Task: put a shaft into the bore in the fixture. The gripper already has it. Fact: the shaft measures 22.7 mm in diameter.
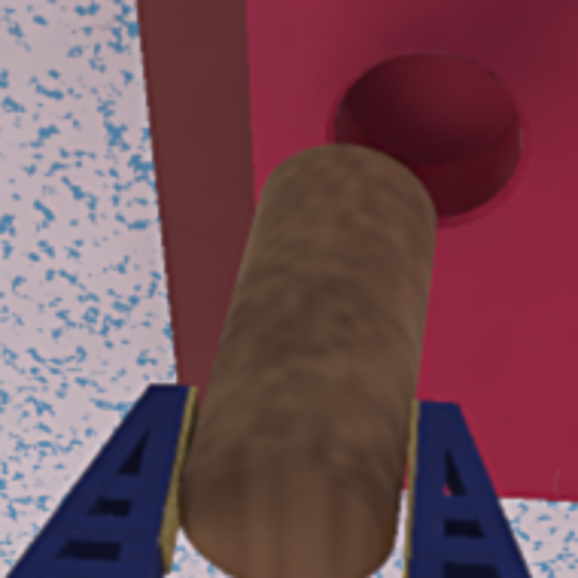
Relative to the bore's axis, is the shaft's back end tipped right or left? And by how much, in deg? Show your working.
Tip at [349, 216]
50 mm back along its center line: [291, 505]
If it were straight, that would be at [316, 508]
The difference has a component of 25.5 px left
At about 9.74 px/mm, that's 25.5 / 9.74 = 2.6 mm
Its back end leans asin(2.6 / 50) = 3° that way, so its tip points right
=> 3° left
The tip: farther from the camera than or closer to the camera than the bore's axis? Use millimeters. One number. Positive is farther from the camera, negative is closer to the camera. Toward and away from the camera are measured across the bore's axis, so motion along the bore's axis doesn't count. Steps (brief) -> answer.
Tip at [349, 216], bore at [428, 144]
Gap along the axis ≈ 15.1 mm
Pushed straight in, it lands at [356, 147]
Its miss has a component of 10.7 px farther from the camera
Scale that way ≈ 6.5 px/mm
Offset = 10.7 / 6.5 = 1.6 mm
=> +1.6
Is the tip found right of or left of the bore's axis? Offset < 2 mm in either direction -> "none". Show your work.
Tip at [349, 216], bore at [428, 144]
Gap along the axis ≈ 15.1 mm
Pushed straight in, it lands at [356, 147]
Its miss has a component of 71.0 px left
Scale that way ≈ 7.51 px/mm
Offset = 71.0 / 7.51 = 9.5 mm
=> left
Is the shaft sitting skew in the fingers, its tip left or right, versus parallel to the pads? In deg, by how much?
3° right
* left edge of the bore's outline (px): [333, 134]
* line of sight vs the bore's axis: 33°
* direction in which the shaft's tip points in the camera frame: [0.06, -0.76, 0.65]
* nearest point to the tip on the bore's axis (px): [424, 213]
